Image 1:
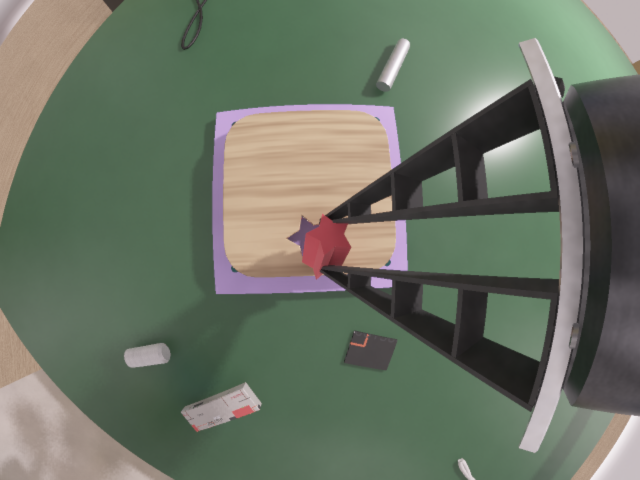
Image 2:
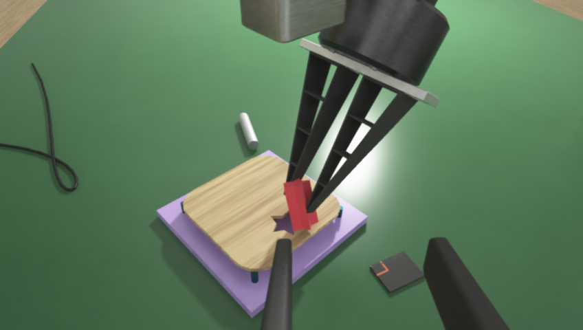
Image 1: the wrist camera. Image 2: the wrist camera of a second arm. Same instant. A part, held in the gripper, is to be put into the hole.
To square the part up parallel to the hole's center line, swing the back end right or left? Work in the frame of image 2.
right

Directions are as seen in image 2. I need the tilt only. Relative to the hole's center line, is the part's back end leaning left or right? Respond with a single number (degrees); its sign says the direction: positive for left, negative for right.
14

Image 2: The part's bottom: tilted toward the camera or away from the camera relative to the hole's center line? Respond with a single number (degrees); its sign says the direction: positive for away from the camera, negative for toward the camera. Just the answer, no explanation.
-22

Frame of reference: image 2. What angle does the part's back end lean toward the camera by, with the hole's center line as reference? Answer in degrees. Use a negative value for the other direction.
-22

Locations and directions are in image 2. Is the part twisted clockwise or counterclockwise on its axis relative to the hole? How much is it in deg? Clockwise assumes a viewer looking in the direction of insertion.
clockwise, 2 degrees

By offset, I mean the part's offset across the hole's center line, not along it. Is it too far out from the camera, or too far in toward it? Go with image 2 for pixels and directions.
Too far in toward the camera, 5 mm.

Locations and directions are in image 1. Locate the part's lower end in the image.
(321, 262)

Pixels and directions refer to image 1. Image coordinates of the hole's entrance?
(309, 237)

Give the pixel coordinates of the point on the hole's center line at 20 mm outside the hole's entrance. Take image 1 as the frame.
(310, 236)

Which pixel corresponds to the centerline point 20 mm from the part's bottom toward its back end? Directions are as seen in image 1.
(326, 246)

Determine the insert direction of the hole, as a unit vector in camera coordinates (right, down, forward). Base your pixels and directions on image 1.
[-0.03, 0.00, 1.00]

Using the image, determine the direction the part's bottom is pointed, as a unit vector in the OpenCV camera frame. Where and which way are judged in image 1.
[-0.10, 0.43, 0.90]

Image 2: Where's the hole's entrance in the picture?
(286, 222)

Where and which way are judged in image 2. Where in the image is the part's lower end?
(304, 224)

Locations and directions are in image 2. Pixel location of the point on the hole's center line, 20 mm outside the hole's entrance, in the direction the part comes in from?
(286, 203)

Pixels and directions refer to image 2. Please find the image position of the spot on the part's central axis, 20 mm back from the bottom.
(299, 200)

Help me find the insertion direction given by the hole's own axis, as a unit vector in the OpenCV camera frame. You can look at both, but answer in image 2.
[-0.02, 0.78, 0.63]

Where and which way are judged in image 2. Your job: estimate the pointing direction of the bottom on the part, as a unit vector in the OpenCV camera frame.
[0.21, 0.93, 0.29]

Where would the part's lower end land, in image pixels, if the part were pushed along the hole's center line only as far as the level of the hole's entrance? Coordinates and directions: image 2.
(304, 228)

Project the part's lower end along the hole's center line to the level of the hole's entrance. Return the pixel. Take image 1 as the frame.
(321, 261)

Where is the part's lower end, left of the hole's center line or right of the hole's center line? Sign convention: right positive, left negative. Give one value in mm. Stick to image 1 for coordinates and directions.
6
